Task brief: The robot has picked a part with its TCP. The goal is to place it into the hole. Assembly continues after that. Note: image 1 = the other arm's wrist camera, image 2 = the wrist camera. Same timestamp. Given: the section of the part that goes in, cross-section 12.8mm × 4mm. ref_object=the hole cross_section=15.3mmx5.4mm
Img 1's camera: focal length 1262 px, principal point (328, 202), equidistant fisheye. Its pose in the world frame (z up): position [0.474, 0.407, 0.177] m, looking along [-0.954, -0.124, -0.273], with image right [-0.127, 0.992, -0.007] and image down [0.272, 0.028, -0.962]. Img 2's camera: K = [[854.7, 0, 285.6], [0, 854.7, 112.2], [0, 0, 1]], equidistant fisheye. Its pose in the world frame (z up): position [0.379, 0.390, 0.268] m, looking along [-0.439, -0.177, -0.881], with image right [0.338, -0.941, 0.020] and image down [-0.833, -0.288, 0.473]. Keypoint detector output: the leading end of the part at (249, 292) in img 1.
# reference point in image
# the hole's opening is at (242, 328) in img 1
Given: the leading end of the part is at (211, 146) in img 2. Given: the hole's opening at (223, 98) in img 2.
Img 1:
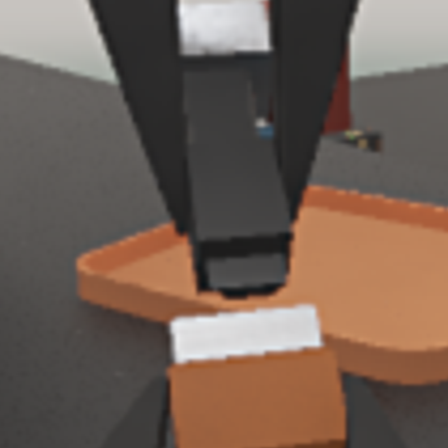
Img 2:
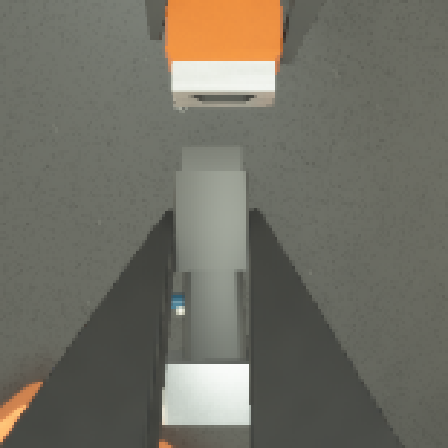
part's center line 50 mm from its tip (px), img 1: (209, 76)
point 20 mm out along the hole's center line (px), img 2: (224, 190)
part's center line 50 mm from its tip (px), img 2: (216, 373)
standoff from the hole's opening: 9.1 mm
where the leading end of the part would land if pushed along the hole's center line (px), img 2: (211, 106)
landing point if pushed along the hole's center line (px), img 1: (257, 342)
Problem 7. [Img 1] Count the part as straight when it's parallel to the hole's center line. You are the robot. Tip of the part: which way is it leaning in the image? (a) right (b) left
a
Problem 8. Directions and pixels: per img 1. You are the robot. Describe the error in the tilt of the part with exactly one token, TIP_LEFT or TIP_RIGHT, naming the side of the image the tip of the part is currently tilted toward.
TIP_RIGHT
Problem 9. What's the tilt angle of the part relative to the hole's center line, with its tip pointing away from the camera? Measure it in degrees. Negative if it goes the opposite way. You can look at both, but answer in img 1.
-9
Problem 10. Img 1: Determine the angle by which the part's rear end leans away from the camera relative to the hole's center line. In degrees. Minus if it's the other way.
9
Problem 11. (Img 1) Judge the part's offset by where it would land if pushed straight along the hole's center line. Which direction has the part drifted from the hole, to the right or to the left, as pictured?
It has drifted to the right.
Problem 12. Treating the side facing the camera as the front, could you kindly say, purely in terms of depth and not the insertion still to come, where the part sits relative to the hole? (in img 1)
Behind it
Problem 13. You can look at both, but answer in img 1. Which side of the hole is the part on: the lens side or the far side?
the far side
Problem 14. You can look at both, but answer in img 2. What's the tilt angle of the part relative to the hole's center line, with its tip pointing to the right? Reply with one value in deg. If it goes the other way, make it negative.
-1
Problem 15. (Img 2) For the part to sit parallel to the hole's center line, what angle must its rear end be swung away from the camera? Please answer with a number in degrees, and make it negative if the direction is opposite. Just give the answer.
-9
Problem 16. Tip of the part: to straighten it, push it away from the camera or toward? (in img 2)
Away
